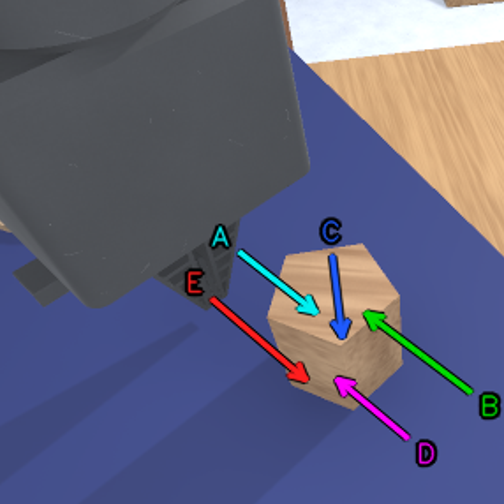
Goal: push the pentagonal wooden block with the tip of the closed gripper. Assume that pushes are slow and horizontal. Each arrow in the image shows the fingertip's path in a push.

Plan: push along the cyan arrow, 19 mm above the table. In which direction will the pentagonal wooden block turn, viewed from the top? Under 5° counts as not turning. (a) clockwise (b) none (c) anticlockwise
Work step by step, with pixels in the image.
The push goes from (240, 252) to (314, 311).
In the image, it goes mostly right.
The center of mass is at (338, 327). Projected to the push's height, it's at (339, 331).
The push's line passes through the center of mass.
Pushing right, through the center of mass, slides it with almost no turn.
Answer: b
